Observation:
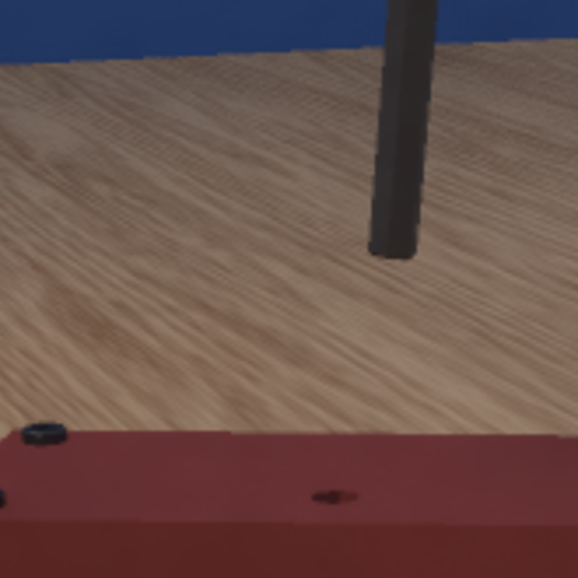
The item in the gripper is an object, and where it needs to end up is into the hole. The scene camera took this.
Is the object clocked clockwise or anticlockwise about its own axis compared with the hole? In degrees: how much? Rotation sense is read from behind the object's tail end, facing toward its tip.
Can't tell exactly from this view: somewhere between 28.0° clockwise and 5.0° anticlockwise. A closer look or another angle would help.
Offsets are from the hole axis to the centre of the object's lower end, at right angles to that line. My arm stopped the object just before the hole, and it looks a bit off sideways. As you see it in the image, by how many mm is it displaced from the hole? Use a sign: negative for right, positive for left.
-8 mm
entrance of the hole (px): [335, 497]
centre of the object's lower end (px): [392, 255]
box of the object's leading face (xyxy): [368, 249, 416, 261]
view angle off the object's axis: 77.5°
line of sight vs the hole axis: 74.8°
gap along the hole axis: 28 mm
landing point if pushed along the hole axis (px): [399, 495]
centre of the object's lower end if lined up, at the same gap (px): [325, 256]
